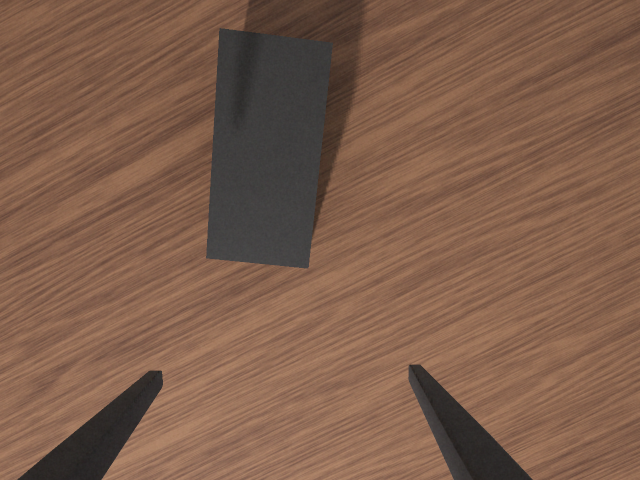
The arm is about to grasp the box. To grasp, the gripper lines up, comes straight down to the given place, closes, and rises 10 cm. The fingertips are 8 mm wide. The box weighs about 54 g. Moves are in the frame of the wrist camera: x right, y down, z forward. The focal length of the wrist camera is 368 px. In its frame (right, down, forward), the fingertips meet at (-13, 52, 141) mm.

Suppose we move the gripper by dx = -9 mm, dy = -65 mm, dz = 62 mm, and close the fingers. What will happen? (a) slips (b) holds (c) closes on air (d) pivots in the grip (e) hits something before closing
b

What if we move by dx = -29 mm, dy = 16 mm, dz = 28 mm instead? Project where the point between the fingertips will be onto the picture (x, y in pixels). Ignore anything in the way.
(229, 388)

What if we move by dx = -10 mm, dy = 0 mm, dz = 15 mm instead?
(265, 362)
